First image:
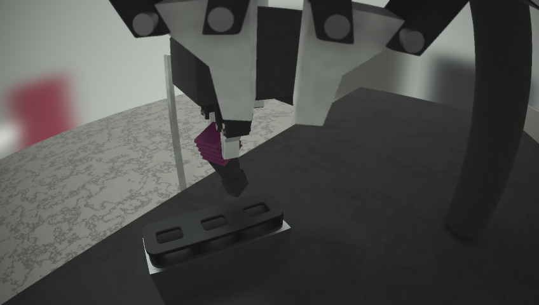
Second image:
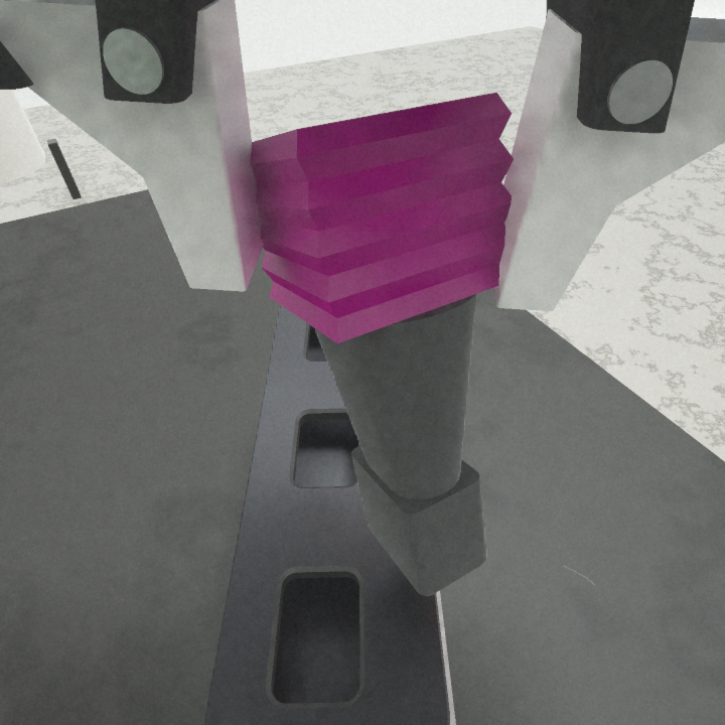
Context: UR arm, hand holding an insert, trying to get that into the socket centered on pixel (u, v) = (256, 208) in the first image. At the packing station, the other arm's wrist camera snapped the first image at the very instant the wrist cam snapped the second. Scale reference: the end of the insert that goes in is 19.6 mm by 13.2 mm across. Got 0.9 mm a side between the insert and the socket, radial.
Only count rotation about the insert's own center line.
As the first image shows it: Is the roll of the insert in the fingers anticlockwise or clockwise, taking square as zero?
anticlockwise
